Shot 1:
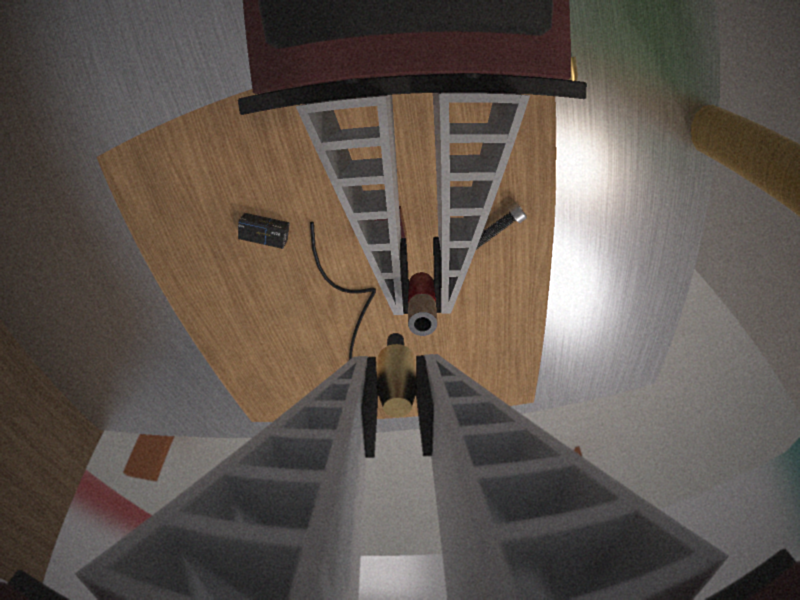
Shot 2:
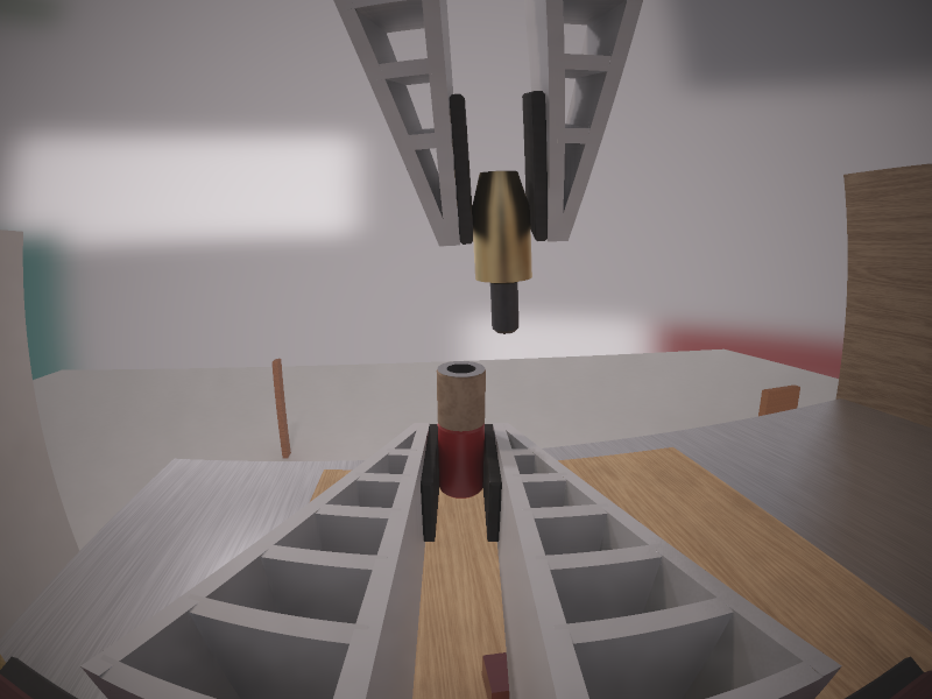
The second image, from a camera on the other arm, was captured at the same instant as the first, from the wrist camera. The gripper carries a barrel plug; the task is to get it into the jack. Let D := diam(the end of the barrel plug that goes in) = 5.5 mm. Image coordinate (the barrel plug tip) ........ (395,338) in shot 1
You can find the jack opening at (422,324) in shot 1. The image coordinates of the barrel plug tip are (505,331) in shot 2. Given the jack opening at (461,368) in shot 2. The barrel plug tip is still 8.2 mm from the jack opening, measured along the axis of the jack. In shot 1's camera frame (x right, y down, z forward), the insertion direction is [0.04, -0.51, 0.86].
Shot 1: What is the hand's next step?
Tilt the barrel plug's tail end 3° to the left and 2° away from the viewer, pivoting on its leading end. Move the barrel plug 0.90 cm to the right. Then guide it straight in.
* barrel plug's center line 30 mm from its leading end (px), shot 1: (397,403)
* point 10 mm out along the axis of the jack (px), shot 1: (423,342)
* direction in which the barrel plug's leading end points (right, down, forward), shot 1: [-0.02, -0.47, 0.88]
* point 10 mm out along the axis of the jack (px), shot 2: (461,321)
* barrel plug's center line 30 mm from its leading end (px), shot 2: (499,180)
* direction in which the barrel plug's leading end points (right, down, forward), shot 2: [0.06, 0.95, 0.31]
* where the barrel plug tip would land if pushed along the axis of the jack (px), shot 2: (504,369)
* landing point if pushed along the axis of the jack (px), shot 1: (396,324)
